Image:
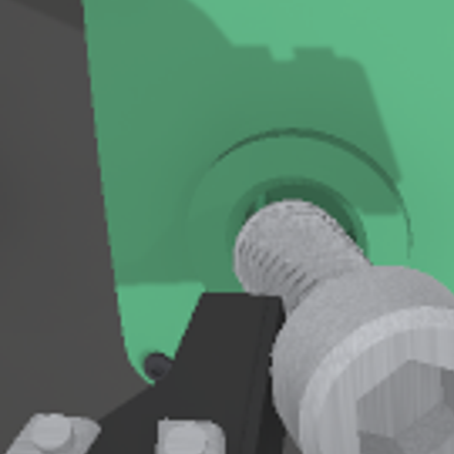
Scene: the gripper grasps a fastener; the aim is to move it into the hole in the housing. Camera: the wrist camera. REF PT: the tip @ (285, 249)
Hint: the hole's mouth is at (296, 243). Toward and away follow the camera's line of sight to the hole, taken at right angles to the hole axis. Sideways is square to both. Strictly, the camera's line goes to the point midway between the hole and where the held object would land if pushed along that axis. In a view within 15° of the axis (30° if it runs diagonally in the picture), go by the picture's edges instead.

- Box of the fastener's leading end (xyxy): [235, 201, 334, 295]
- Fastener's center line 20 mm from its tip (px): (334, 314)
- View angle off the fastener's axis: 30°
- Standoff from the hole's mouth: 10 mm
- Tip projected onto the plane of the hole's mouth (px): (297, 222)

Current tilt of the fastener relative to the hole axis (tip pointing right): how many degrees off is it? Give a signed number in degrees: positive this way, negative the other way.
-26

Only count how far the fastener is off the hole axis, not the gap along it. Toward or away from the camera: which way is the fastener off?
Toward the camera

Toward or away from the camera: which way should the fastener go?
Away from the camera
